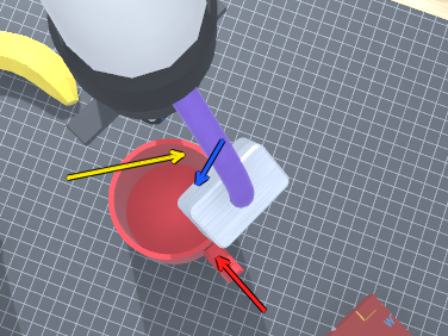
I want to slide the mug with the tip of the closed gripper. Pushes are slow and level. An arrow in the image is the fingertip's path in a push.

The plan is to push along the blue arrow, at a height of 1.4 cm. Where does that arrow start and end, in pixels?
From [222, 141] to [197, 183]

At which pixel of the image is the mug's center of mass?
[178, 212]

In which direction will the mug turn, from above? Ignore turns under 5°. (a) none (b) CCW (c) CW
a
